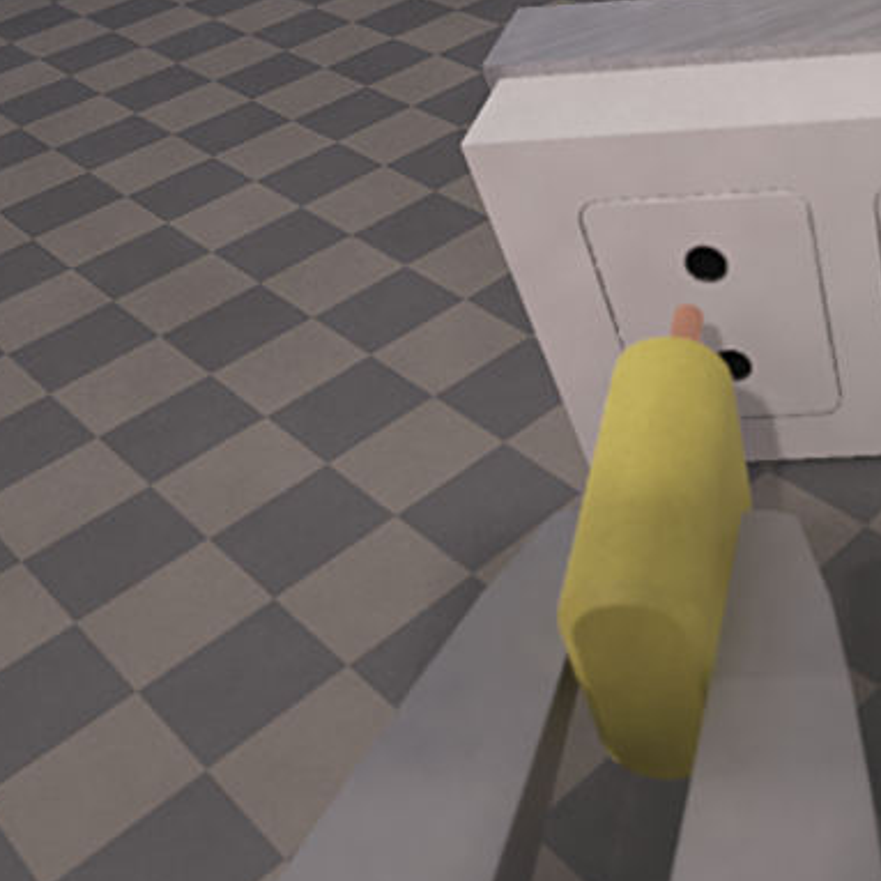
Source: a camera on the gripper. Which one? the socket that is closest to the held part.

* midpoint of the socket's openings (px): (719, 317)
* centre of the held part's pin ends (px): (698, 367)
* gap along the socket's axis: 9 mm
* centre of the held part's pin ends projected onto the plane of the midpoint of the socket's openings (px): (707, 331)
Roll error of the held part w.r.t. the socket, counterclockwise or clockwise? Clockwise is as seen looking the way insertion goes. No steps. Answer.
clockwise
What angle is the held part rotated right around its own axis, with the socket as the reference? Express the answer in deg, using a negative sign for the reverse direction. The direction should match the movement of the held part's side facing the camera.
4
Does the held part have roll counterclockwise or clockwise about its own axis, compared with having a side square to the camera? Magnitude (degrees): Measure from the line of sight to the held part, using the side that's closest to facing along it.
counterclockwise, 15°
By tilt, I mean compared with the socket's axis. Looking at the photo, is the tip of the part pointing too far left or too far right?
It's pointing too far left.
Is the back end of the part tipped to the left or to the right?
right
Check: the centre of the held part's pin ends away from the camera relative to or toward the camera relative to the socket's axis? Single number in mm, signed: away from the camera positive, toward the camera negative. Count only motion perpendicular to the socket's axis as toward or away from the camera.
3
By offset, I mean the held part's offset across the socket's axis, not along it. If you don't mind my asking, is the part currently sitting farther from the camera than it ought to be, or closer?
farther
